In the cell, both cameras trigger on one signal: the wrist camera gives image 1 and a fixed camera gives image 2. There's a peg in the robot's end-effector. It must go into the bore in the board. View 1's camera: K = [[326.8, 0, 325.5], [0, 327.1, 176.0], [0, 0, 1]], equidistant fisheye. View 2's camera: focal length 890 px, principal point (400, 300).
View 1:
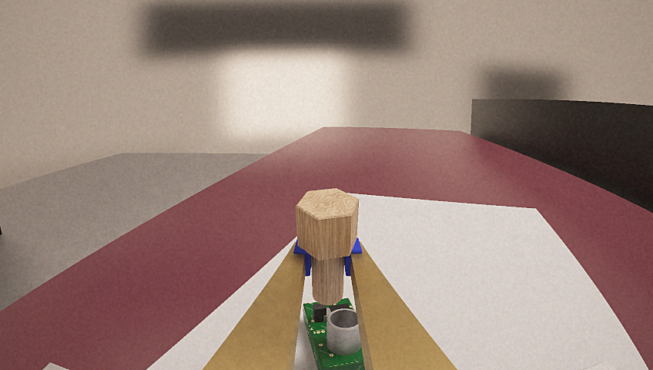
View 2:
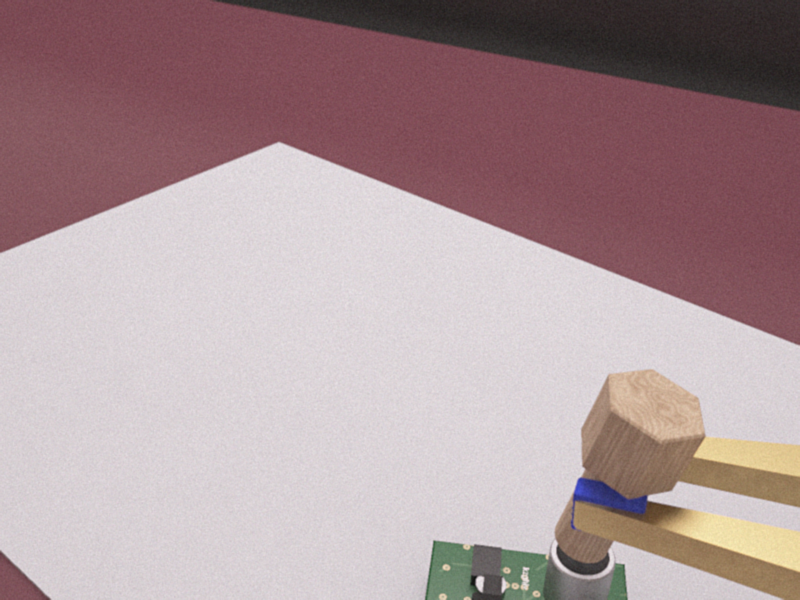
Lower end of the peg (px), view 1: (327, 294)
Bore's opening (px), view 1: (345, 318)
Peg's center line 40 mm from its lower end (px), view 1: (327, 217)
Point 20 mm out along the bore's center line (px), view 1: (346, 282)
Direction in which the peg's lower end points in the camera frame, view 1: [0.00, 0.90, 0.43]
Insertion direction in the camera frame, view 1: [0.00, 0.97, 0.23]
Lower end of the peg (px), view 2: (581, 539)
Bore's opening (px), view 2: (582, 554)
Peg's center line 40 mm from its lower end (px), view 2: (644, 424)
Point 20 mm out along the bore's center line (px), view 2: (593, 498)
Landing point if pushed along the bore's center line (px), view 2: (573, 576)
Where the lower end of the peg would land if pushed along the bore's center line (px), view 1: (327, 317)
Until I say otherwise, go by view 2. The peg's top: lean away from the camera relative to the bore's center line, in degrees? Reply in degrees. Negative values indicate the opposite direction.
-1
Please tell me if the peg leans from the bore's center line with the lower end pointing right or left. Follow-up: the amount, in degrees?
Left, 12 degrees
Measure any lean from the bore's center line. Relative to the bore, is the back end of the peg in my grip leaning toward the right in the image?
Yes
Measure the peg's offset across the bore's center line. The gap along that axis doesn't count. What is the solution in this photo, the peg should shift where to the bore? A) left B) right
B
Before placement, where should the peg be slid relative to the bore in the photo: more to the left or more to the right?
It should be slid more to the right.
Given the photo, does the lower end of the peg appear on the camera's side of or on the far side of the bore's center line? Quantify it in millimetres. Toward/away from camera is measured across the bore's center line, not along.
Camera's side, 7.8 mm
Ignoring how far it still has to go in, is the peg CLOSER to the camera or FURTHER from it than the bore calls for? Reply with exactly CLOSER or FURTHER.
CLOSER
